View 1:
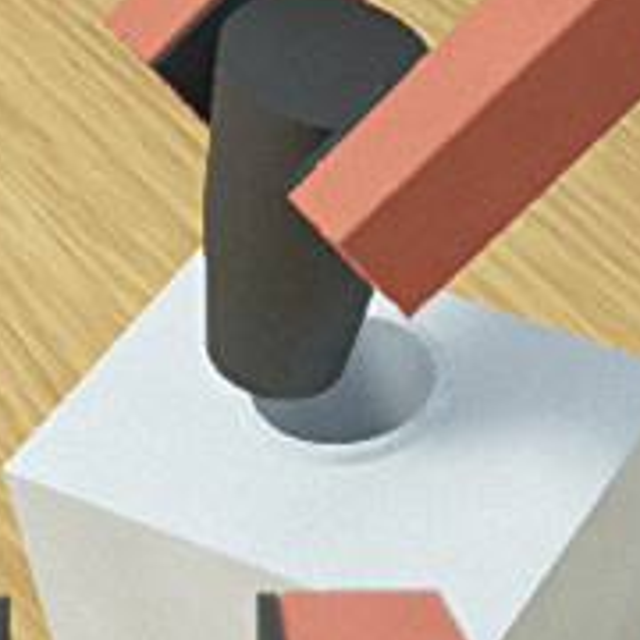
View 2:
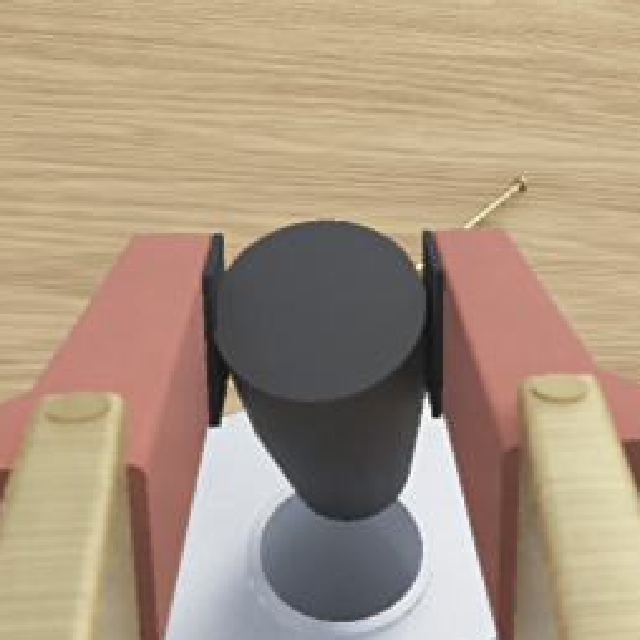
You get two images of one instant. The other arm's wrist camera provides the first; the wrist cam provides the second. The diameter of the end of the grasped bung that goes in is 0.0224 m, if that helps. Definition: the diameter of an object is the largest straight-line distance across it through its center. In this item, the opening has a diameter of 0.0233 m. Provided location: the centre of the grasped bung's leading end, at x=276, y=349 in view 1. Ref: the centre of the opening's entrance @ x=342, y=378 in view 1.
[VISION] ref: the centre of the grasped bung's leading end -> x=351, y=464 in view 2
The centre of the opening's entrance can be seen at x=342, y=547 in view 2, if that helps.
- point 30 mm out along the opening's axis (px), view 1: x=316, y=189
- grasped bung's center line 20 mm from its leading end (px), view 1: x=299, y=224
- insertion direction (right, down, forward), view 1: [0.04, 0.65, 0.76]
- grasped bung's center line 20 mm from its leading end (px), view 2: x=338, y=401
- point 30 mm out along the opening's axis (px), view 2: x=357, y=418
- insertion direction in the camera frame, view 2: [-0.16, 0.71, 0.68]
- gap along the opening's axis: 9.0 mm
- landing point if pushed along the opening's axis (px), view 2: x=347, y=500
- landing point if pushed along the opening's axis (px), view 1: x=285, y=403
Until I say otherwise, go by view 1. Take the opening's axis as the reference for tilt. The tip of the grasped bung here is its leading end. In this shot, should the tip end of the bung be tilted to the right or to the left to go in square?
It should be tilted to the right.
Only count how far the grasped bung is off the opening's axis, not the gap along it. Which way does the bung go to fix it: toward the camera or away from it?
Away from the camera, 3.1 mm.
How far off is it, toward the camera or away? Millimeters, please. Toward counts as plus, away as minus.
+3.1 mm
